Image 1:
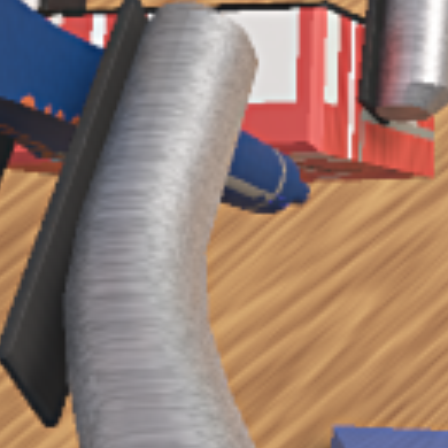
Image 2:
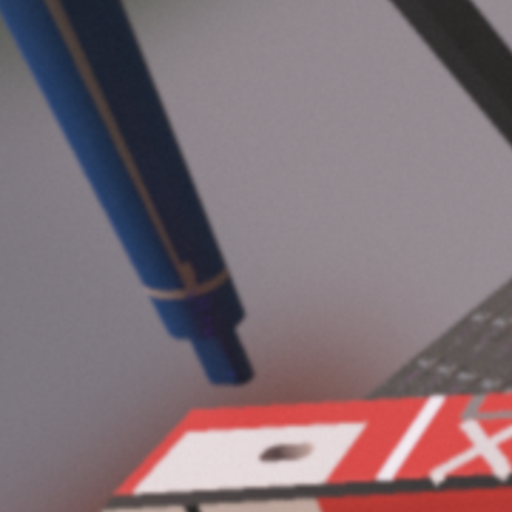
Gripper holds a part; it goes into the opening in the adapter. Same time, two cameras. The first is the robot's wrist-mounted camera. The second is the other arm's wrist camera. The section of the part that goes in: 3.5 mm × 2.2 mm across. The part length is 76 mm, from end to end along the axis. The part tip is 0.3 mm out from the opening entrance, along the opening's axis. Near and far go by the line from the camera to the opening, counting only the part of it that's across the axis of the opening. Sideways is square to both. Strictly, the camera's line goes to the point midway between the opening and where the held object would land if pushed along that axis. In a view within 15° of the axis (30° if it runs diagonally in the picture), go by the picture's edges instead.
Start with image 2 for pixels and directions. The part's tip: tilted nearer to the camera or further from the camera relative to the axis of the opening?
further

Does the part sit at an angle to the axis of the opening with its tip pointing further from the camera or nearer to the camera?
further

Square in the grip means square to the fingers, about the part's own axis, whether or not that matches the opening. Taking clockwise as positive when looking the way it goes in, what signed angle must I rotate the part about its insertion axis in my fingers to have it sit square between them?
-8°

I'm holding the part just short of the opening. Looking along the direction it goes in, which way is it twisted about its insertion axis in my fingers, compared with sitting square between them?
Clockwise

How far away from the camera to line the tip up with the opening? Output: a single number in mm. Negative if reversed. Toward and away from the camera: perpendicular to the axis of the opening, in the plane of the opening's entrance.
-15

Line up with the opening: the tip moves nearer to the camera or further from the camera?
nearer

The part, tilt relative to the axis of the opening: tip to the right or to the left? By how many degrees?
2 deg right

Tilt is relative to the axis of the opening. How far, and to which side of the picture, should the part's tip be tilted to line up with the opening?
2° to the left

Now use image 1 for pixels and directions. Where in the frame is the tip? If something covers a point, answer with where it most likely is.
[290, 193]

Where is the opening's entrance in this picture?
[194, 61]

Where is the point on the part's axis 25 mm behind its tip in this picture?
[175, 142]

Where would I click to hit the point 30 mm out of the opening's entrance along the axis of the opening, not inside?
[40, 14]

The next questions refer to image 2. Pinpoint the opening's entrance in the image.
[287, 452]

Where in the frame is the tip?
[232, 378]

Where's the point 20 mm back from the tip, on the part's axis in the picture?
[133, 161]

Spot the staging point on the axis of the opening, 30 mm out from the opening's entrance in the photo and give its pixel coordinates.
[136, 70]

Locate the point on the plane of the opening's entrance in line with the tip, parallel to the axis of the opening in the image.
[234, 381]

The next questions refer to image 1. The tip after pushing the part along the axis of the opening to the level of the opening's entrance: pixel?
[291, 193]
